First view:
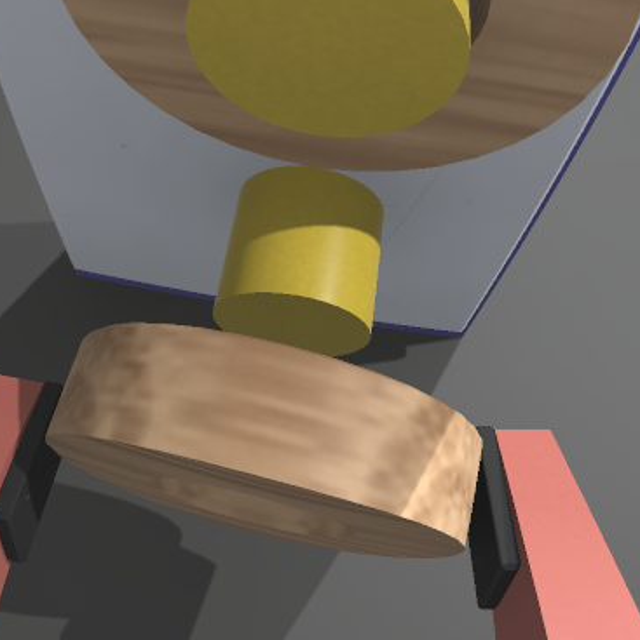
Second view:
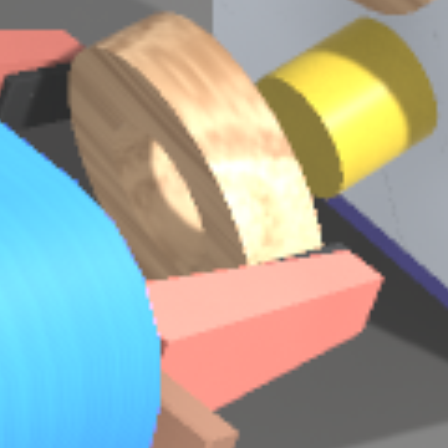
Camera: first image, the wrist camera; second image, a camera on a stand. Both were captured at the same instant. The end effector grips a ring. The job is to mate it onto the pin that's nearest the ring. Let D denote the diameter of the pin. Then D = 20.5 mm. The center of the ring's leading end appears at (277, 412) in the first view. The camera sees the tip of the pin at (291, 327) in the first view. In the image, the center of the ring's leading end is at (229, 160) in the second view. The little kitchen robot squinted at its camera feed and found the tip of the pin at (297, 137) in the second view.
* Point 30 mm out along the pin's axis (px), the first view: (252, 558)
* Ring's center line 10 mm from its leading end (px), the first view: (255, 493)
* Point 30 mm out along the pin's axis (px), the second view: (136, 239)
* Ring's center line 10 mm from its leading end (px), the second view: (171, 191)
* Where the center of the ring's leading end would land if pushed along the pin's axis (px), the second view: (297, 118)
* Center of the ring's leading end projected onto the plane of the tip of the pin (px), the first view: (293, 314)
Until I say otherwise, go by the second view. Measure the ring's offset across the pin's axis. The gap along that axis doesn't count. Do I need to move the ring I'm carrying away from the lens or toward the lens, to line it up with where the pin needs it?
I need to move it away from the lens.
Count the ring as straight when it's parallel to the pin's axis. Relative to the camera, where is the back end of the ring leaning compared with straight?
Away from the camera
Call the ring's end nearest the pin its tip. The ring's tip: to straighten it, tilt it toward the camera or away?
Away, by 4°.
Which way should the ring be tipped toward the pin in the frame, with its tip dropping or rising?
rising
